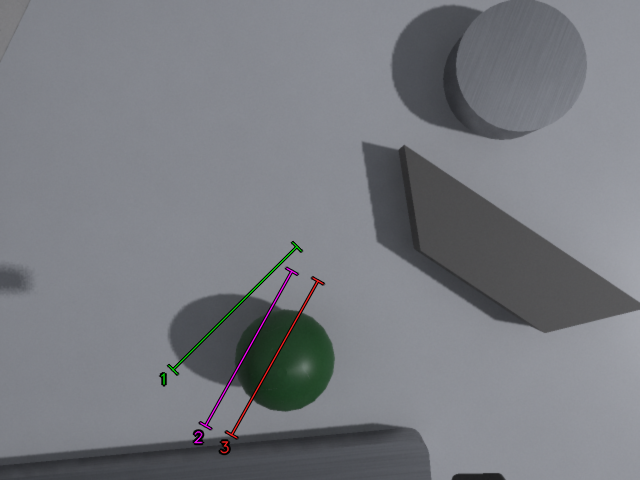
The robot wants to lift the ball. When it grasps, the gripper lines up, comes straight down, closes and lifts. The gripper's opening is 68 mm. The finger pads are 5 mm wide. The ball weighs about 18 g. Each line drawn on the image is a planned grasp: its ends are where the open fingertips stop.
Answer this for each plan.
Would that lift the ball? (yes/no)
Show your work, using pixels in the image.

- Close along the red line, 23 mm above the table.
Open fingertips: (231, 434) and (317, 280)
Way in: clear.
The fingers overlap it by 16 mm from their tips.
Width at the pads: 36 mm
Once gripped, the pads press on it about 10° from head-on.
Weight: about 18 g
Center of mass: (285, 359), 4 mm horizontally from the middle of where it's gripped
The pads can hold that.
Answer: yes
